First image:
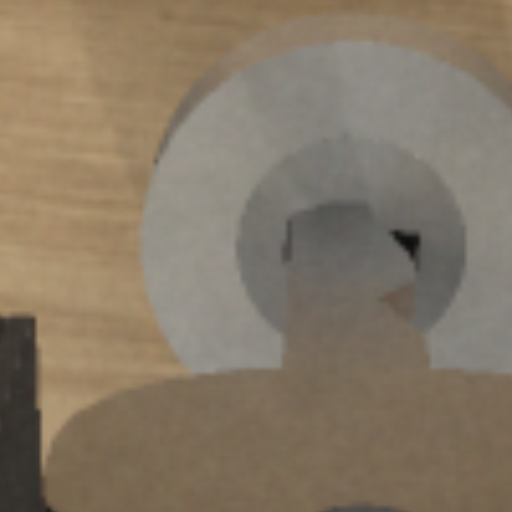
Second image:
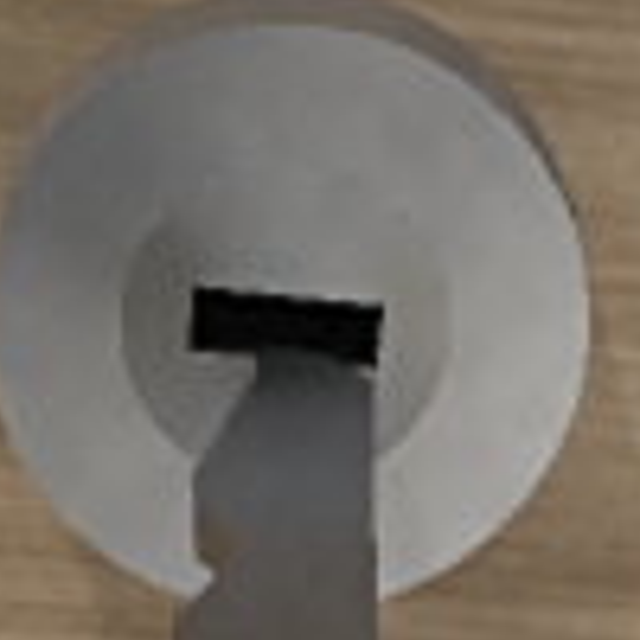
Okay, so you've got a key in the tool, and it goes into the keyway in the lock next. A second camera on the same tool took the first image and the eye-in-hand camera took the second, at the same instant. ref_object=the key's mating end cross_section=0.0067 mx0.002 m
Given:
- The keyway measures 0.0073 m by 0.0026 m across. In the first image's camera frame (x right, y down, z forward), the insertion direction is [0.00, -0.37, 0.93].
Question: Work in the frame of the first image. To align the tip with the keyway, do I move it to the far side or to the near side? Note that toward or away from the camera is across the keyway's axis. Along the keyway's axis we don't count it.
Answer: Far side
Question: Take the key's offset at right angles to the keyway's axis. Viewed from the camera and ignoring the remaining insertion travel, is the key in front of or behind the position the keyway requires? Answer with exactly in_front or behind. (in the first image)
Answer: in_front
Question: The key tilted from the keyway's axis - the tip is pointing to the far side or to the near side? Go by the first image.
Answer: Far side
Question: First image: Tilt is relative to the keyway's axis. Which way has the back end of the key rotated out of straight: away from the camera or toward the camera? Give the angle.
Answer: Toward the camera, 2.8°
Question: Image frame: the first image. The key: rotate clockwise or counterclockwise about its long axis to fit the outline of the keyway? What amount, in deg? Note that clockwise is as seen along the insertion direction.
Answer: Clockwise, 5.5°
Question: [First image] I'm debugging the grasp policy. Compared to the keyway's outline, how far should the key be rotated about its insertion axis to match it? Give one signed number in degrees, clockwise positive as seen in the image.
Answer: 5.5°
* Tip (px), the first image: (352,218)
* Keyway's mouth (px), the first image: (351,248)
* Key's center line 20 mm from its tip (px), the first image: (355,319)
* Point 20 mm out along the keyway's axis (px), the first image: (350,371)
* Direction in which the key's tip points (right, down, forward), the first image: [-0.01, -0.32, 0.95]
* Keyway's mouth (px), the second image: (285,327)
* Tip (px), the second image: (284,374)
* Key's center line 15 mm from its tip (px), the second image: (278,518)
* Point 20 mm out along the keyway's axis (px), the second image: (283,493)
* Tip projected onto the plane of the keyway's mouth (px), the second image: (284,372)
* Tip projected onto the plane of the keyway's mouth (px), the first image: (352,217)
